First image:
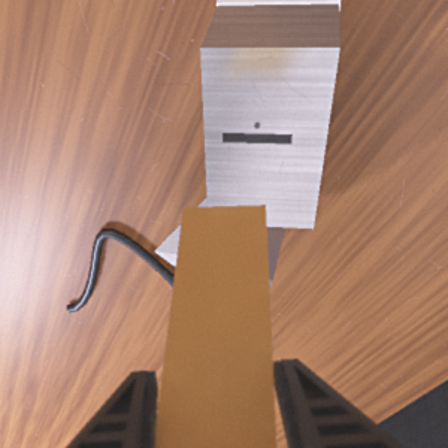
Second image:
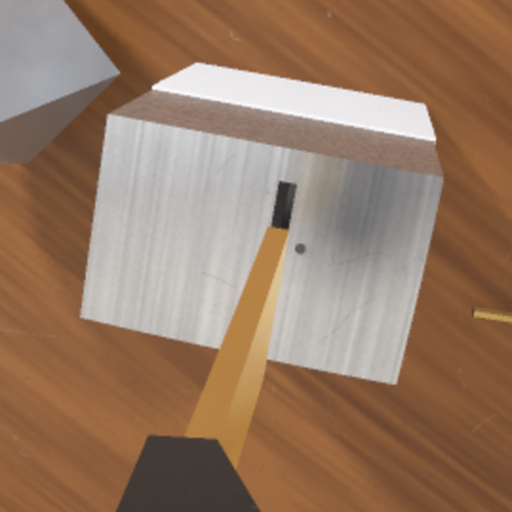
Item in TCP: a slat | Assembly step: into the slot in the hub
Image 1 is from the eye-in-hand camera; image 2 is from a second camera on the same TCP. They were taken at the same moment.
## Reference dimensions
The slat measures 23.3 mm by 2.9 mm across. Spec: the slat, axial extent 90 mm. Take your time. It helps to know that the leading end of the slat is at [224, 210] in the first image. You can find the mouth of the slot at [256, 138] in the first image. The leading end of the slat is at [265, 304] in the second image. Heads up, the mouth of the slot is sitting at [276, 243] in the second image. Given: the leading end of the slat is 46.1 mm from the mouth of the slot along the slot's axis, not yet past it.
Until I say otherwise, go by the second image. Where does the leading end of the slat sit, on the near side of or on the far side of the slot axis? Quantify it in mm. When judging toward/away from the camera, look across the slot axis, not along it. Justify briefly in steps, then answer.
The second image: tip at [265, 304], slot at [276, 243]
The first image: tip at [224, 210], slot at [256, 138]
Let g be the gap along the axis, d the offset away from the second image's camera, and s the offset to the right in the second image
s ≈ 1.8 mm
In the second image it looks 8.4 mm out along the axis: 0.3 g + 0.95 d - 0.02 s = 8.4
In the first image it looks 19.5 mm out along the axis: 0.46 g + 0.02 d - 0.89 s = 19.5
Solving: g = 46.1 mm, d = -5.7 mm
Answer: Near side, 5.7 mm
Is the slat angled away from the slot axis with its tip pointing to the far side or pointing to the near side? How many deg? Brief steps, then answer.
If it were straight, the slat would be seen about 21° from end-on
It's seen about 27° from end-on
Its rear end leans 27 - 21 = 6° to the far side, so its tip points to the near side
Answer: Near side, 6°
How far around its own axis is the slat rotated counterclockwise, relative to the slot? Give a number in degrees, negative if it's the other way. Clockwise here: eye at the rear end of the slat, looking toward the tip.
+1
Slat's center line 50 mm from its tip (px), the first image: [218, 342]
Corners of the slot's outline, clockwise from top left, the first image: [222, 132], [292, 134], [291, 144], [222, 142]
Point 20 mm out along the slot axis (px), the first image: [251, 169]
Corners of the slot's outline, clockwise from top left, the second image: [279, 180], [297, 184], [274, 304], [256, 300]
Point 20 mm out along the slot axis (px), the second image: [263, 277]
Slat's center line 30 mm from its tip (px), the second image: [227, 418]
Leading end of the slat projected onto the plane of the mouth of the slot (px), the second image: [295, 220]
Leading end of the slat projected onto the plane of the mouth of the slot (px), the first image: [241, 130]
